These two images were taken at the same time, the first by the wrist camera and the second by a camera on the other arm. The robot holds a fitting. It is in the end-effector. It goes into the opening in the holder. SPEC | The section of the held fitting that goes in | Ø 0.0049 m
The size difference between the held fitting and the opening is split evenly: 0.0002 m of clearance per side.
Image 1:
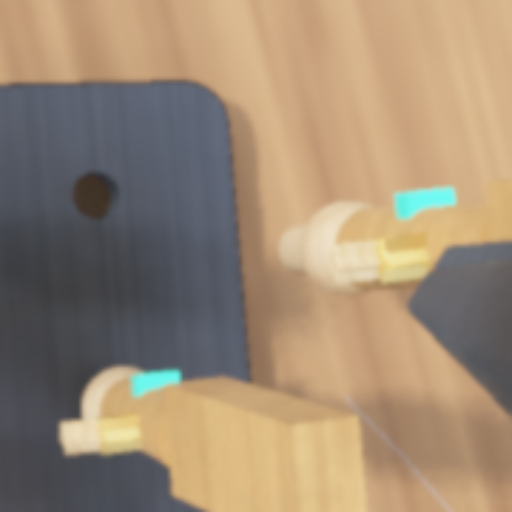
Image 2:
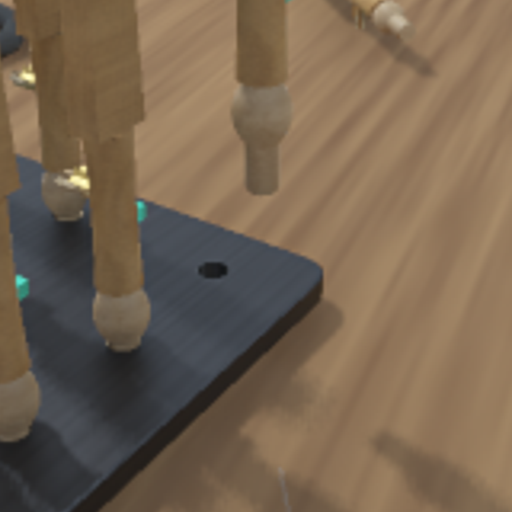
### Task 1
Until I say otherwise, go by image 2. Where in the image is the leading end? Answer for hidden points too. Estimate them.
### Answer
(262, 187)
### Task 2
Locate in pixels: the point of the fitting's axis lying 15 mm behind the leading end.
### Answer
(262, 91)
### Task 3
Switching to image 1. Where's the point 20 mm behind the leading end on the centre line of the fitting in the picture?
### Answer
(386, 248)
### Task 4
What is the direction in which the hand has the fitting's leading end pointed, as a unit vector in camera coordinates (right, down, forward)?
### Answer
[-0.40, 0.01, 0.92]
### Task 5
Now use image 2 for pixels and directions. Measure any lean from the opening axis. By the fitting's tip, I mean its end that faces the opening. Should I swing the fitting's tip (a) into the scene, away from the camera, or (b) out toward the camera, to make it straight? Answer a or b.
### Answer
b
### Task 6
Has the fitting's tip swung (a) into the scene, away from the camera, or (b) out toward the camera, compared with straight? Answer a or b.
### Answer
a
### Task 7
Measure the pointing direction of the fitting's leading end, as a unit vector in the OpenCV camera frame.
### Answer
[0.01, 0.84, 0.54]
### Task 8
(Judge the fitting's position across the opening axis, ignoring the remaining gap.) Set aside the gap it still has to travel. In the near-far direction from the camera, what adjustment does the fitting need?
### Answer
Move it farther from the camera.
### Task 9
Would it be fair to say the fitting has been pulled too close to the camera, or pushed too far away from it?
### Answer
pulled
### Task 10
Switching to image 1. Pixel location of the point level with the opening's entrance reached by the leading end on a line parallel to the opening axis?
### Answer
(230, 257)
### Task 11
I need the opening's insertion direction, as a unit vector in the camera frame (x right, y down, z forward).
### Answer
[-0.39, 0.04, 0.92]
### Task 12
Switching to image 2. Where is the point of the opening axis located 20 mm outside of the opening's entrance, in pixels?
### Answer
(211, 164)
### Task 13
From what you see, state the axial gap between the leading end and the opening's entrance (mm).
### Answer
24.1
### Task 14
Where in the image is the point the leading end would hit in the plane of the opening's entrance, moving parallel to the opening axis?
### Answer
(260, 323)
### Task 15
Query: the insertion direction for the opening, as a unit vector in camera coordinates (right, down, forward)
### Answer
[-0.01, 0.86, 0.51]
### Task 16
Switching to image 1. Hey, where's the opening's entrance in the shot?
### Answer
(96, 195)
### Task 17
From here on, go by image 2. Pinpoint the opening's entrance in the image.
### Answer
(213, 270)
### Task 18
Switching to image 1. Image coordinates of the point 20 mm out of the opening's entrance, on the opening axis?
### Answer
(135, 178)
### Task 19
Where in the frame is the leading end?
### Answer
(301, 249)
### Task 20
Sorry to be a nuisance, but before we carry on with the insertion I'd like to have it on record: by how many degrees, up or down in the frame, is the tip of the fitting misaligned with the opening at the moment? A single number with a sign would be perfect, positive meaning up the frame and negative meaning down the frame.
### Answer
+2°
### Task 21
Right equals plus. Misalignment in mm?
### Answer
15.5 mm
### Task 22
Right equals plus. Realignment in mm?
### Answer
-15.5 mm
